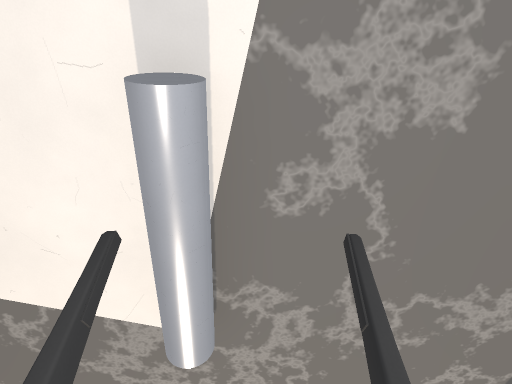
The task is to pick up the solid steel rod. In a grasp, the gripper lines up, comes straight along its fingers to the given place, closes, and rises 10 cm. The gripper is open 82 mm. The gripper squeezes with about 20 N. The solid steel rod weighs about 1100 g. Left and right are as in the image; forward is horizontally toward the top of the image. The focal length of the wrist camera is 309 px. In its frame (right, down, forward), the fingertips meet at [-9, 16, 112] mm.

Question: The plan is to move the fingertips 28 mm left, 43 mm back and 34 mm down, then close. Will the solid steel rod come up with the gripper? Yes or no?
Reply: No

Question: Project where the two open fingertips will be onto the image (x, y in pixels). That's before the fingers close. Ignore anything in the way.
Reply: [110, 261] and [265, 263]

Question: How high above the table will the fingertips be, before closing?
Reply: 27 mm

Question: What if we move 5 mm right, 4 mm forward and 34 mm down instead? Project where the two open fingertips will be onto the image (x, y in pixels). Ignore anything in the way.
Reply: [157, 183] and [337, 185]

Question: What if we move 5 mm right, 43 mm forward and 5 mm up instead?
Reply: [98, 123] and [387, 125]
